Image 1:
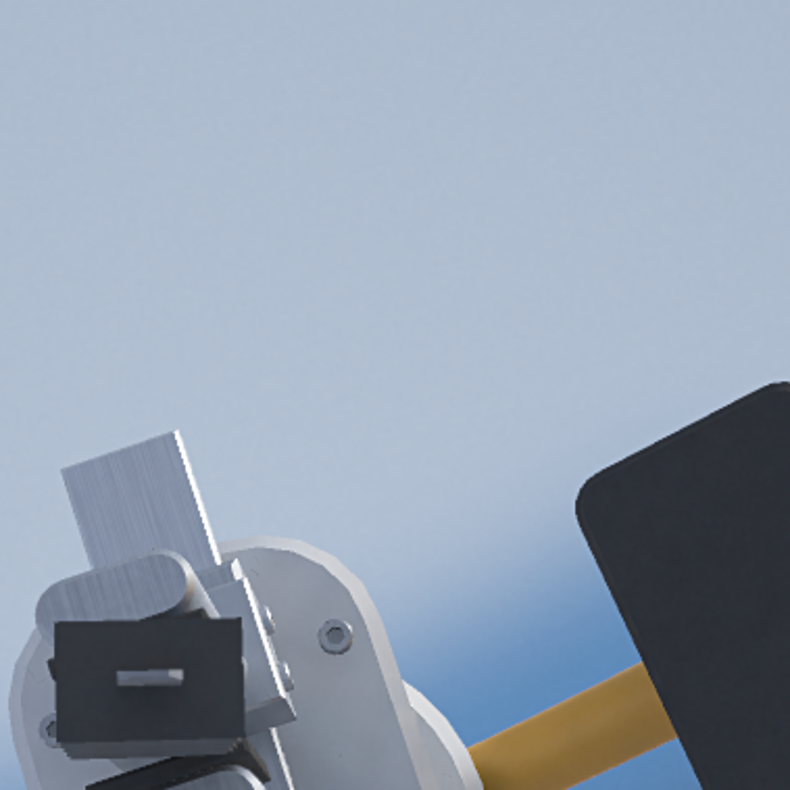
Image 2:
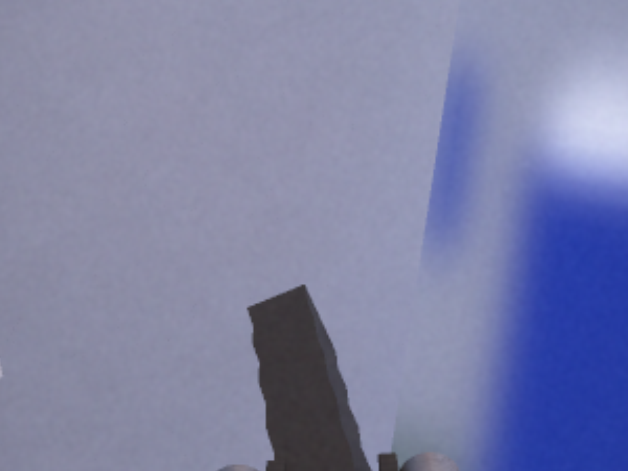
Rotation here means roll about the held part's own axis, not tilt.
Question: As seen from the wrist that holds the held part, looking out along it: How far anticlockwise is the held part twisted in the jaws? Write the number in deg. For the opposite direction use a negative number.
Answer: 15
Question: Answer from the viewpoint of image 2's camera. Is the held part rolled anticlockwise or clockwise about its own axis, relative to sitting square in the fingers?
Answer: anticlockwise
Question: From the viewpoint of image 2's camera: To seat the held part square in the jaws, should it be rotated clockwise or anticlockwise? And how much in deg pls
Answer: 15 degrees clockwise
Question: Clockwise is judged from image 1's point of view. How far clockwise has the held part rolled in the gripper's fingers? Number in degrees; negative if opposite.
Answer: 15
